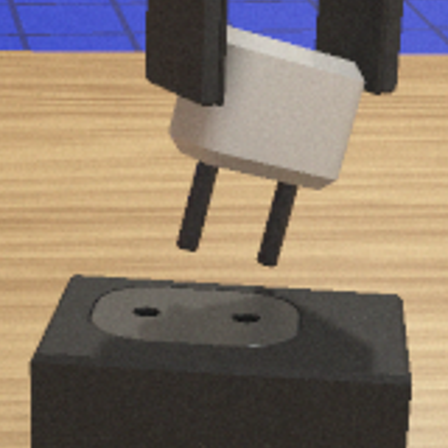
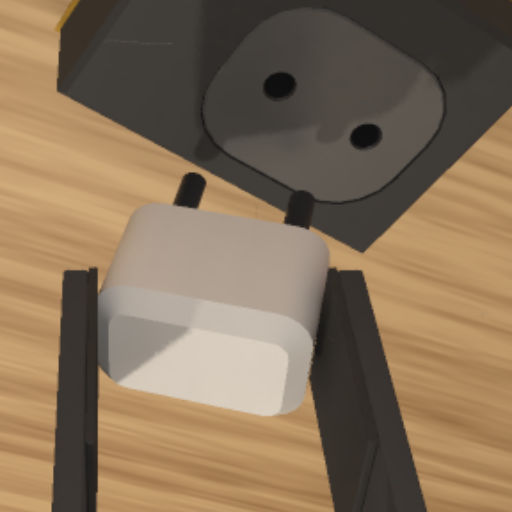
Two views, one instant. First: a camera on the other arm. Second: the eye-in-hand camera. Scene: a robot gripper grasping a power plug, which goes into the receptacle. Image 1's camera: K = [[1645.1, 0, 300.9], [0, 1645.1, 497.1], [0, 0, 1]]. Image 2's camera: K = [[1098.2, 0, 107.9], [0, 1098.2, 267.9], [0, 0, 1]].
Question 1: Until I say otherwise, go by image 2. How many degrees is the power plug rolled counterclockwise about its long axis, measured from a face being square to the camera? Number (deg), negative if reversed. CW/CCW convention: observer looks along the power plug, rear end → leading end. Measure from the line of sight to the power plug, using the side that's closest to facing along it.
8
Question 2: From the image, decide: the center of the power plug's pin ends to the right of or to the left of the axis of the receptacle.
Left
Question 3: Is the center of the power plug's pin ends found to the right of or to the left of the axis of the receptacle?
Left
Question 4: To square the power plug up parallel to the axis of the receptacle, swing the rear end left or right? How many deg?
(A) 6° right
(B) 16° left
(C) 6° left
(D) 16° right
D
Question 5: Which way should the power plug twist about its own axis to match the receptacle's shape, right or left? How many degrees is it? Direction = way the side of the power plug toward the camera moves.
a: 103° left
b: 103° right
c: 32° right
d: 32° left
c
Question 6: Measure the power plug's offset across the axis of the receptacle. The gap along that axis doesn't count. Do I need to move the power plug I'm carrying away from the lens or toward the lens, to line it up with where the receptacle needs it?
I need to move it toward the lens.
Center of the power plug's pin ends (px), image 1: (226, 257)
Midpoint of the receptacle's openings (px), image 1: (196, 314)
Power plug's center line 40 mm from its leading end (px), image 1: (279, 57)
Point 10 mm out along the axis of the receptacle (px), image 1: (197, 264)
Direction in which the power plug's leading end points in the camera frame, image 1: [-0.27, 0.93, 0.25]
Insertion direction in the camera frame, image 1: [-0.06, 0.90, 0.43]
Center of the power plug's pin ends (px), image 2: (248, 189)
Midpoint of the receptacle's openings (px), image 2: (323, 112)
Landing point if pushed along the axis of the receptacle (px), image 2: (244, 166)
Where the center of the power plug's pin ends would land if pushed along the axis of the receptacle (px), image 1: (225, 289)
